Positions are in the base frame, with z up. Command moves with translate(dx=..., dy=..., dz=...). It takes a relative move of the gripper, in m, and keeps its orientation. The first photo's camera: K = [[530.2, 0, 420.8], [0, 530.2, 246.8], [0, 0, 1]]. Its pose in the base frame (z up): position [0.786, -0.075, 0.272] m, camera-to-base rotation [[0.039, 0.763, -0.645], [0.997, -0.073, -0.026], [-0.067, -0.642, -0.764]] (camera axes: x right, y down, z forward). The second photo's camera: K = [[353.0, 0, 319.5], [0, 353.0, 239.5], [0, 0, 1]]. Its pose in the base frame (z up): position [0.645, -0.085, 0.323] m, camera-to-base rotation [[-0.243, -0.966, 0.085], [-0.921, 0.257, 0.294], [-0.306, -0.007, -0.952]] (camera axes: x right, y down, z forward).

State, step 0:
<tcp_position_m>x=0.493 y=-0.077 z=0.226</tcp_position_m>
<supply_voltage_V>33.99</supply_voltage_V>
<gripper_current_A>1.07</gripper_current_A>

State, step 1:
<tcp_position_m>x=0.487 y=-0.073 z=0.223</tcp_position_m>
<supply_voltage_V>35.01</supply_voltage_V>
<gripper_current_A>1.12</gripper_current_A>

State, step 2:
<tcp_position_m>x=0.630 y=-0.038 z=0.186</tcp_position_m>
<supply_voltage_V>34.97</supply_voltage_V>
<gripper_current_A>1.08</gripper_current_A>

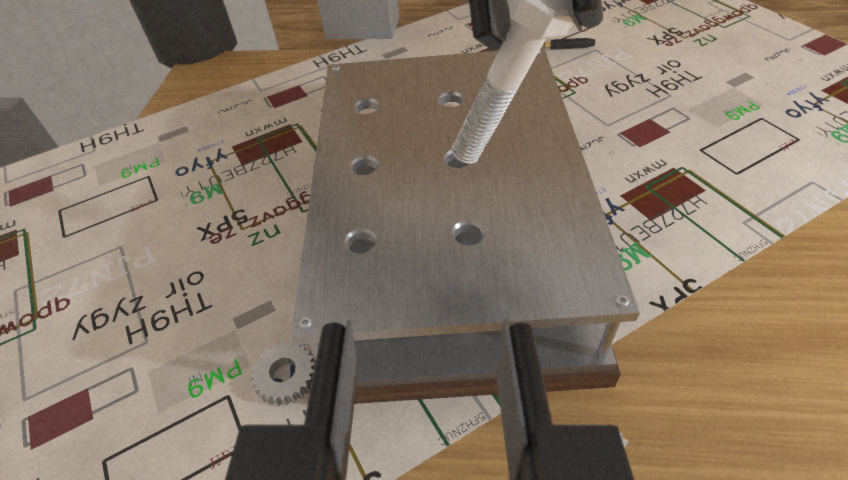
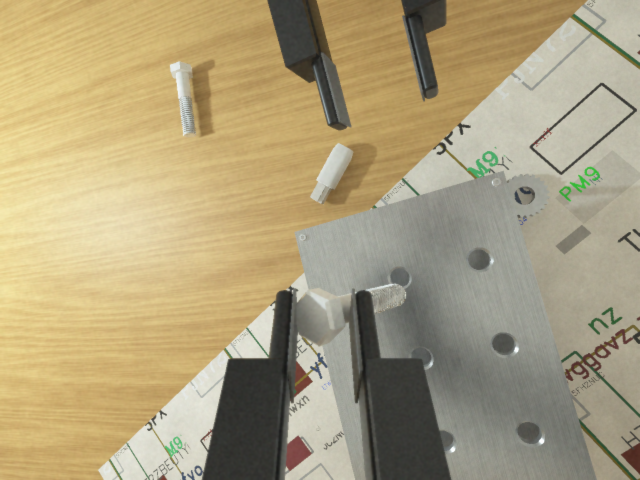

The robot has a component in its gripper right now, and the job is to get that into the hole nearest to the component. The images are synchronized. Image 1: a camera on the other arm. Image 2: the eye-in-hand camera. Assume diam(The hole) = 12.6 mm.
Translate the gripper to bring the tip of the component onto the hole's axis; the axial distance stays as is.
translate(dx=0.005, dy=0.001, dz=0.000)
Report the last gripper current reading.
1.08 A
